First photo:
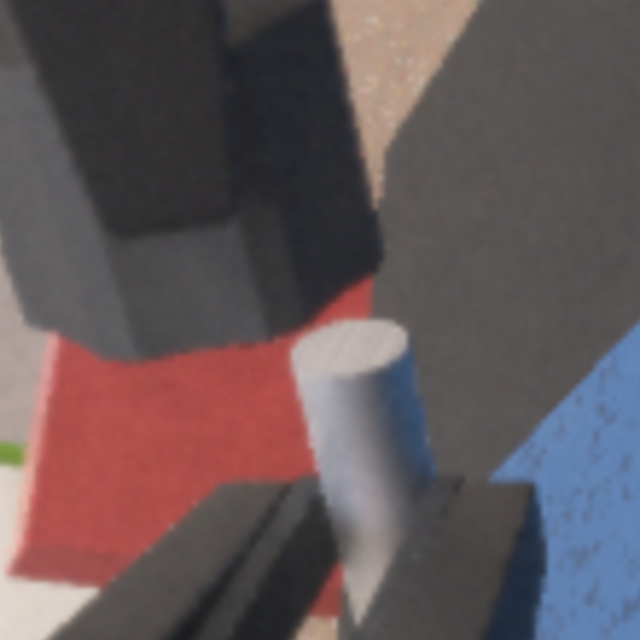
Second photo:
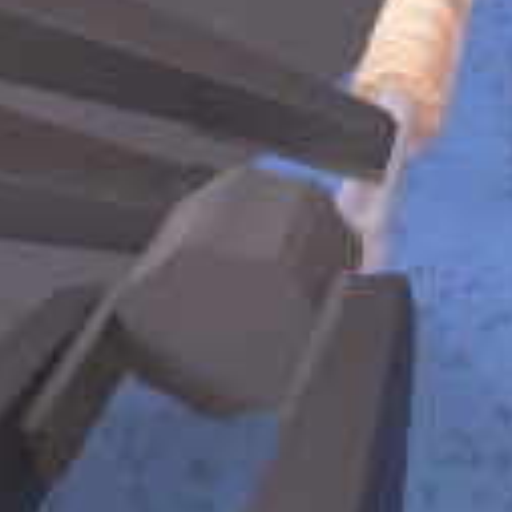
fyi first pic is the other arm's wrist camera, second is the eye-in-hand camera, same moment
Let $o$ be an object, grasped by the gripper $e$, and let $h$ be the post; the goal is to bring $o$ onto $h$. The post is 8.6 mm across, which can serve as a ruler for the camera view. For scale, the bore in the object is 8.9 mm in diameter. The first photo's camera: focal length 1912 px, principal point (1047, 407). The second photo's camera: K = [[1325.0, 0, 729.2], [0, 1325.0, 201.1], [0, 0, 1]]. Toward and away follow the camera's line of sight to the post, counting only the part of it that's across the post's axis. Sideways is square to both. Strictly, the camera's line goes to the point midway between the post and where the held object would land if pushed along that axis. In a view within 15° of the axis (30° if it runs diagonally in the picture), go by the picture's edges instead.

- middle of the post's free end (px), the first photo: (350, 346)
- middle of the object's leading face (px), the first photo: (208, 274)
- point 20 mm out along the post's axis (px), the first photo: (295, 101)
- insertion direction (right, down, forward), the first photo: [0.00, 0.85, 0.53]
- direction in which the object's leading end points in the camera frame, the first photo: [-0.01, 0.83, 0.55]
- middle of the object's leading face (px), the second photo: (267, 247)
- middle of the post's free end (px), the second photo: (353, 251)
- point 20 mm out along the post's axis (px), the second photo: (328, 334)
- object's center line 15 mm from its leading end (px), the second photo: (236, 312)
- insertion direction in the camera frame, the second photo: [-0.10, -0.47, 0.88]
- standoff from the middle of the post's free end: 12 mm
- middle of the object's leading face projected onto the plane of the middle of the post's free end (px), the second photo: (286, 203)
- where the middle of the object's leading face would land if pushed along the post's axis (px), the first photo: (246, 417)
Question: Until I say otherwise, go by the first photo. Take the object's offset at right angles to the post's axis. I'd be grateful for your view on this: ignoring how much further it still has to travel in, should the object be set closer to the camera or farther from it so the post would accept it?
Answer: farther
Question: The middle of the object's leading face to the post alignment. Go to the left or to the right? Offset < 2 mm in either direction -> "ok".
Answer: right
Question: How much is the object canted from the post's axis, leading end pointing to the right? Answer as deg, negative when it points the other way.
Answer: 0.4
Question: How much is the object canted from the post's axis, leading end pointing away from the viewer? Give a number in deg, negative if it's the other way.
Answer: 1.5
